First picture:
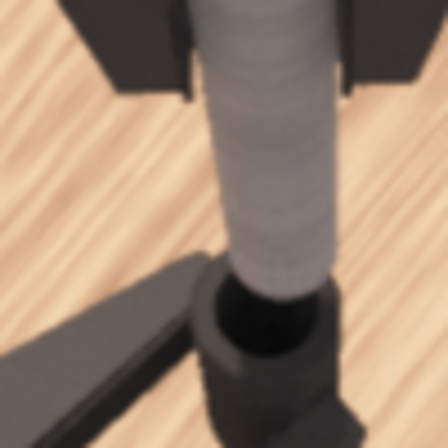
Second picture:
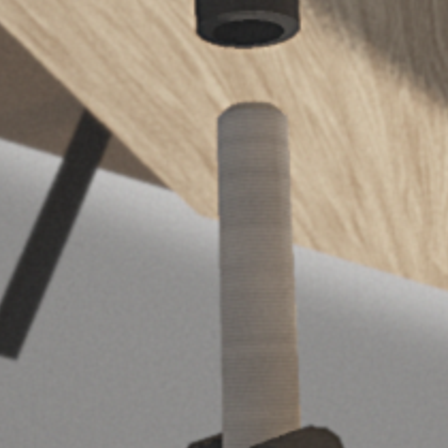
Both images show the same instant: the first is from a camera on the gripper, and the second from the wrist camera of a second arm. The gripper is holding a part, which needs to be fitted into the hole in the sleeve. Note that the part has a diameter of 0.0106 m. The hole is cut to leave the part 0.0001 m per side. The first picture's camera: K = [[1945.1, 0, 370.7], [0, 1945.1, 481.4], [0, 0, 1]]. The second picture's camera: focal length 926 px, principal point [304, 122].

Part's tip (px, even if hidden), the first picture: [284, 251]
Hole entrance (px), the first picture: [266, 308]
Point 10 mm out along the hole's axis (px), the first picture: [264, 271]
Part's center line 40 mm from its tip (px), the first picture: [268, 65]
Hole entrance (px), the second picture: [248, 32]
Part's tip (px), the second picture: [251, 108]
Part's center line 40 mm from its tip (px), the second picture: [260, 389]
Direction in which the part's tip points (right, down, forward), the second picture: [-0.04, -0.96, 0.27]
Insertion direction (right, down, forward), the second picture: [-0.05, -0.97, 0.24]
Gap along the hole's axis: 10.9 mm
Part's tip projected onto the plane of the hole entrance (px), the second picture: [249, 38]
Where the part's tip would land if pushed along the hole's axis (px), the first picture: [285, 291]
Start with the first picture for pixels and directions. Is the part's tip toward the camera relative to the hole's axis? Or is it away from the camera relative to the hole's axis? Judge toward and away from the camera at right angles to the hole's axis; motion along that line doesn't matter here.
Away
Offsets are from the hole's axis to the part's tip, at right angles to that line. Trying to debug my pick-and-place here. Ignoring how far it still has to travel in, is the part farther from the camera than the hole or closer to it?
Farther
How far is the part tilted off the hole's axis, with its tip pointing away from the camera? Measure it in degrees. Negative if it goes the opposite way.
1
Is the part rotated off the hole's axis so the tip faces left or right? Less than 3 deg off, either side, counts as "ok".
ok
